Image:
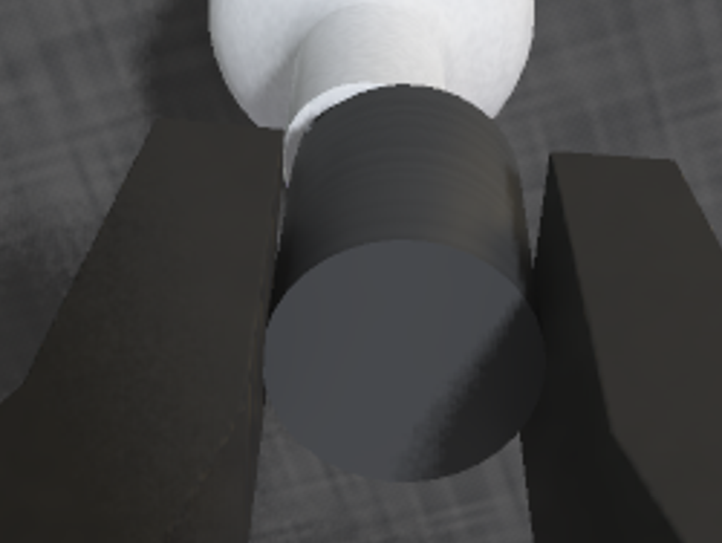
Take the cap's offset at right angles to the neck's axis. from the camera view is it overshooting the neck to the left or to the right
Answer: to the right

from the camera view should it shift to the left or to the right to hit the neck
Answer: to the left

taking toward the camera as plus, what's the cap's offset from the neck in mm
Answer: +1.1 mm

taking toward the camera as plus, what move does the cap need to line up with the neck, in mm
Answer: -1.1 mm

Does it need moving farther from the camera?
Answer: Yes.
